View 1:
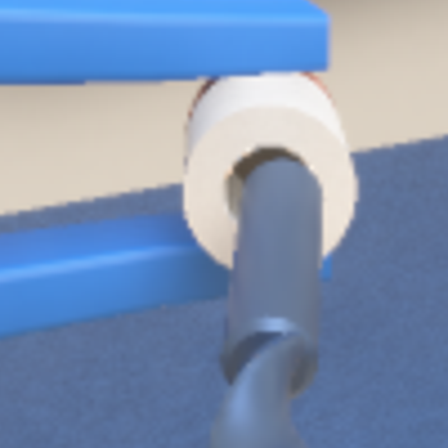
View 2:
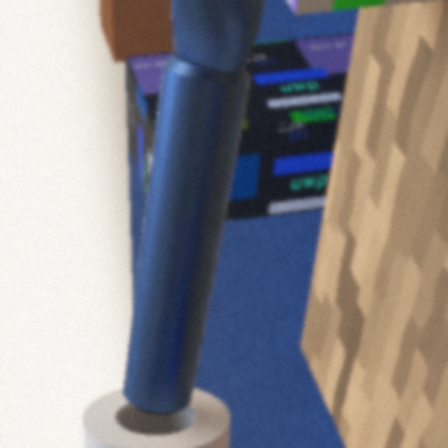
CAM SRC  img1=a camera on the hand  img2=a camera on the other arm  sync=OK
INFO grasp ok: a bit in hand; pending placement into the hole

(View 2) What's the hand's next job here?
Swing the bit's rear end 8° left and 4° to the far side, pivoting on its leading end. Move the bit 1.7 mm to the near side. Then push it straight in.
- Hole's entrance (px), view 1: (269, 192)
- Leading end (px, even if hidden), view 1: (282, 195)
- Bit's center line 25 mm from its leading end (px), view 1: (275, 278)
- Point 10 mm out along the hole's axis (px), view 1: (271, 212)
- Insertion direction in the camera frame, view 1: [0.00, -0.46, 0.89]
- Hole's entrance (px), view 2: (156, 416)
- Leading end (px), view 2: (155, 400)
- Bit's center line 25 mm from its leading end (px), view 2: (180, 240)
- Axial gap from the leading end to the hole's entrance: 1.8 mm
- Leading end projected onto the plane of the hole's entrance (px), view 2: (156, 410)
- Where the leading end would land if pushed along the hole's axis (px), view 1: (282, 192)
